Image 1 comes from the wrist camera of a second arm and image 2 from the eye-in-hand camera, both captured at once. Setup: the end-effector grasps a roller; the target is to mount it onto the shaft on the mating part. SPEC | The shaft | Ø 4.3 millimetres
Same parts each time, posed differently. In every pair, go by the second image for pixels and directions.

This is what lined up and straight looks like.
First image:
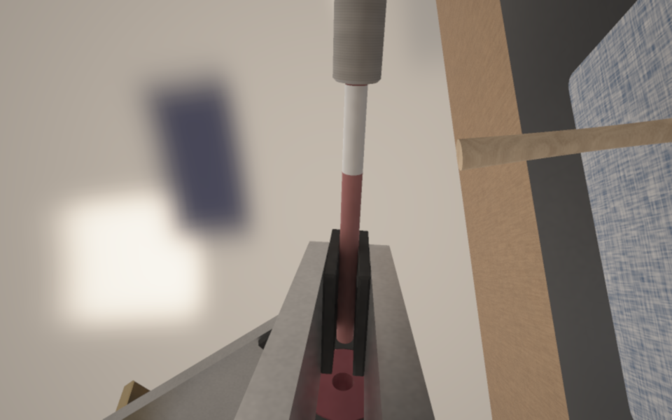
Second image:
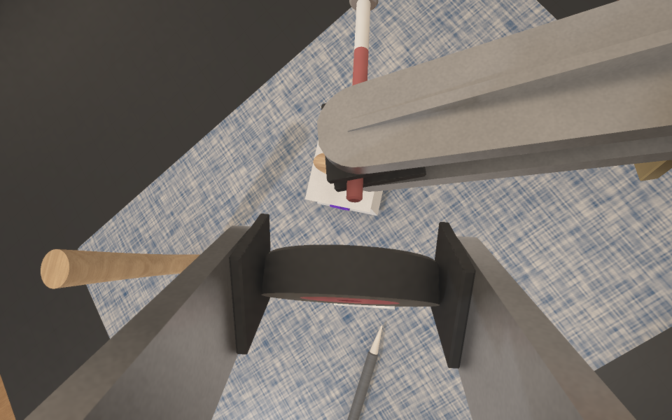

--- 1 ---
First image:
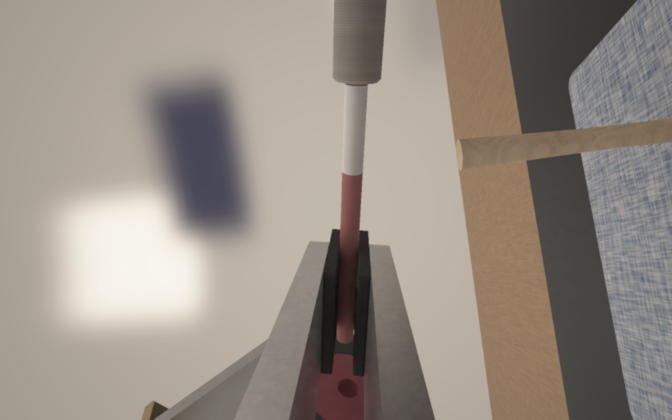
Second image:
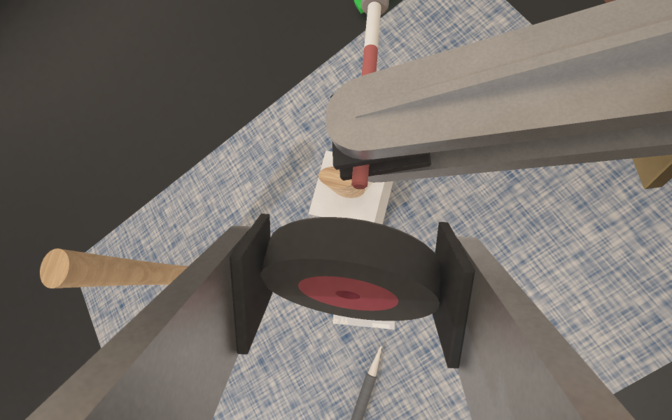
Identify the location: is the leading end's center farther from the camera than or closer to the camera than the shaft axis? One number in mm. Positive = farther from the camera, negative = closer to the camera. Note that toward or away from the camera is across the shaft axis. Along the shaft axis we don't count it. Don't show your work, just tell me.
+1.6
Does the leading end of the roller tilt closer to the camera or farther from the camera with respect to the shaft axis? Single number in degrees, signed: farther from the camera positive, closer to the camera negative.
+9
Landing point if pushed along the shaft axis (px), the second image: [359, 189]
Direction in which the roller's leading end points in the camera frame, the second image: [0.17, -0.86, 0.48]
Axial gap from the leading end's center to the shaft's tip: 18.7 mm

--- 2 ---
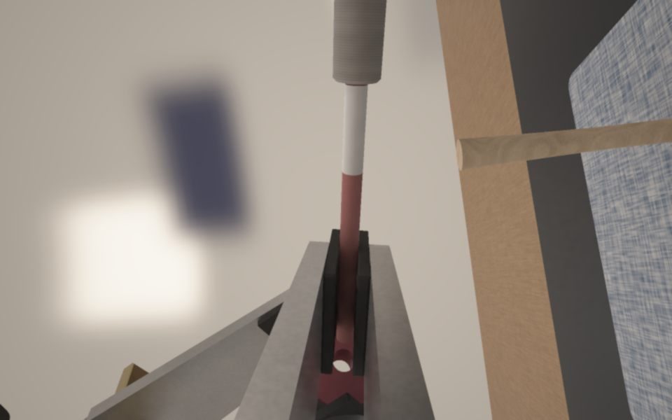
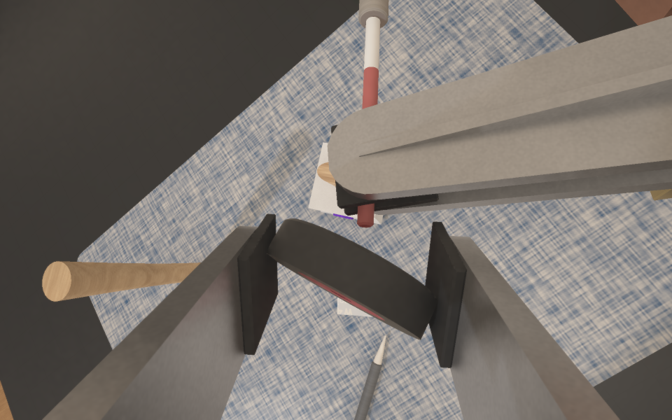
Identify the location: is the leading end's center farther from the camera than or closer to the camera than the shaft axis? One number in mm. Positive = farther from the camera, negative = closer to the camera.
+0.2
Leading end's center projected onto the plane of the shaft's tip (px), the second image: [360, 226]
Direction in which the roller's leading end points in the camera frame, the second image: [0.48, -0.85, 0.22]
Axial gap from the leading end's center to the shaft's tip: 8.9 mm

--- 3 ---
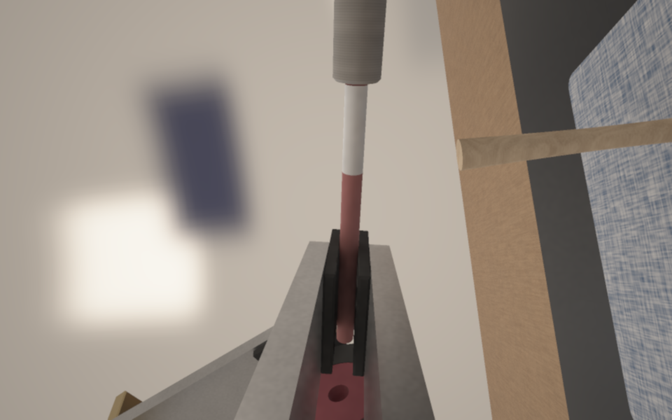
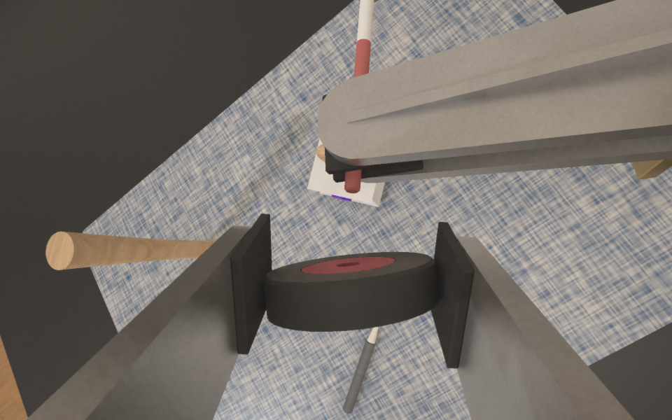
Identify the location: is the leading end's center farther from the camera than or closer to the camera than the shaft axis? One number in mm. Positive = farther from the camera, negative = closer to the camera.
-1.3
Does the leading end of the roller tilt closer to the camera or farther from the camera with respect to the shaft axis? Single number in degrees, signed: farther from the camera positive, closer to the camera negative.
-15
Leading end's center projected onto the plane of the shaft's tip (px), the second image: [353, 190]
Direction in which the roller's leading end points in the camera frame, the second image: [-0.11, -0.99, 0.00]
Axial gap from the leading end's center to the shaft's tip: 19.7 mm

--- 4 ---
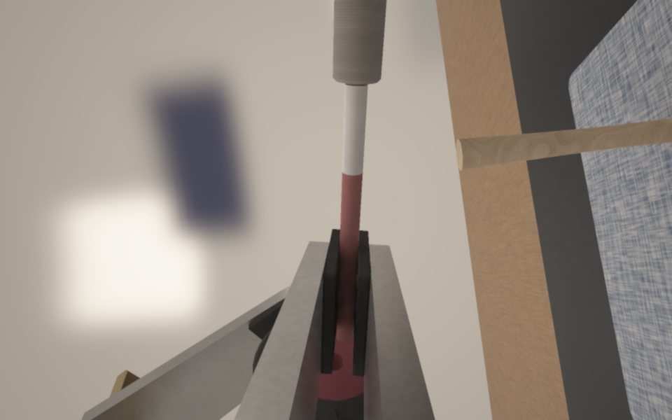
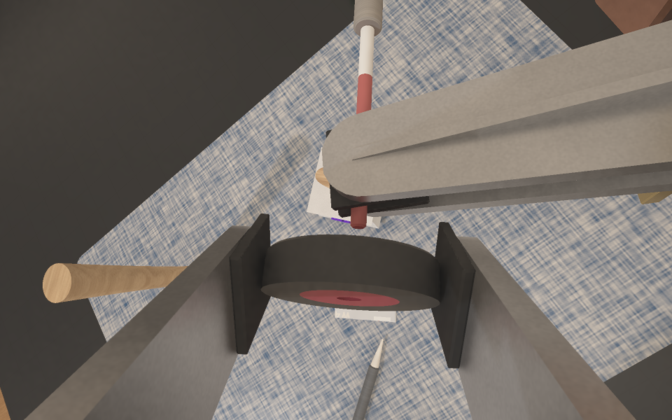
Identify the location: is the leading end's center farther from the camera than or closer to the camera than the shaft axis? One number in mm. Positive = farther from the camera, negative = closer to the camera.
-2.7
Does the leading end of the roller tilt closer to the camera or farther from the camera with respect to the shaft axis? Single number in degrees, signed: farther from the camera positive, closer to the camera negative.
+4
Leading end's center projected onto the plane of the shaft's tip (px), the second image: [353, 224]
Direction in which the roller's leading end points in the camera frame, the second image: [0.08, -0.93, 0.35]
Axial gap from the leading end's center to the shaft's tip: 9.0 mm
